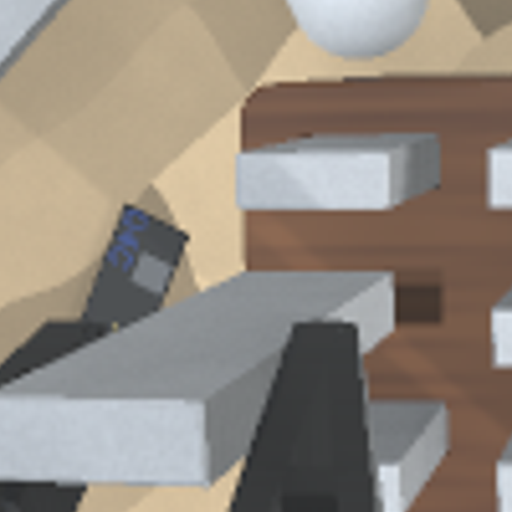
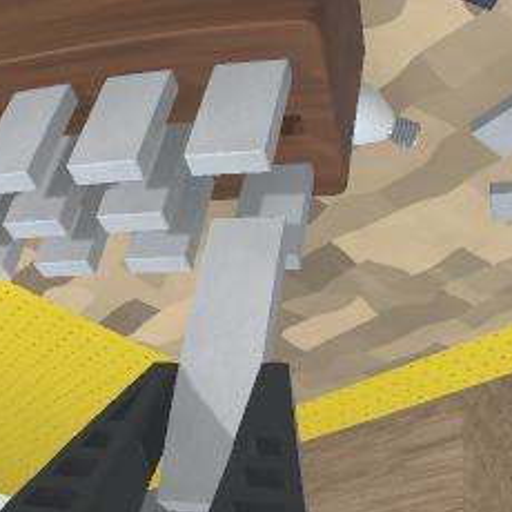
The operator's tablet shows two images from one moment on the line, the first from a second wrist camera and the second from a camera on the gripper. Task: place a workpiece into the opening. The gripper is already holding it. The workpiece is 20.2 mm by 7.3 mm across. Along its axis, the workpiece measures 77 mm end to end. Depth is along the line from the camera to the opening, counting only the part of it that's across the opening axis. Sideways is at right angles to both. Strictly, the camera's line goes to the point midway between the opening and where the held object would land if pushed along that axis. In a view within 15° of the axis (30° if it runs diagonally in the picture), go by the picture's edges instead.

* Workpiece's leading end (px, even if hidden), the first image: [317, 299]
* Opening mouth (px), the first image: [373, 297]
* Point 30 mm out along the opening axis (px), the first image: [324, 332]
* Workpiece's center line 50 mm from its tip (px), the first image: [192, 378]
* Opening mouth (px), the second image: [267, 126]
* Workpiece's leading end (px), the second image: [251, 224]
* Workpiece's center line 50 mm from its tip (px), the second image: [219, 397]
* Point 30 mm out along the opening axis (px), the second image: [249, 205]
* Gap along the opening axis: 32.9 mm
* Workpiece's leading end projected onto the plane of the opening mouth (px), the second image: [270, 138]
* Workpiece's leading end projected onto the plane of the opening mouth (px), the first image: [372, 265]
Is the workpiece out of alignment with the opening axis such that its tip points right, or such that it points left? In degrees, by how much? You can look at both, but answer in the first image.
0°
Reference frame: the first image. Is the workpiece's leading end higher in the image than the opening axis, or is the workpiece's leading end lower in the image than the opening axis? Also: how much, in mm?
Higher, 4.7 mm
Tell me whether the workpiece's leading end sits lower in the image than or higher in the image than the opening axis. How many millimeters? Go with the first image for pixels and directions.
Higher, 4.7 mm
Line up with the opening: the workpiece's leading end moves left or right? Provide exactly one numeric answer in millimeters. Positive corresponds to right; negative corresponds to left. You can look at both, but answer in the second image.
-1.7
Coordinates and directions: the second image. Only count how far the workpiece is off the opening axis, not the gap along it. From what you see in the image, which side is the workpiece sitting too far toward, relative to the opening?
The right
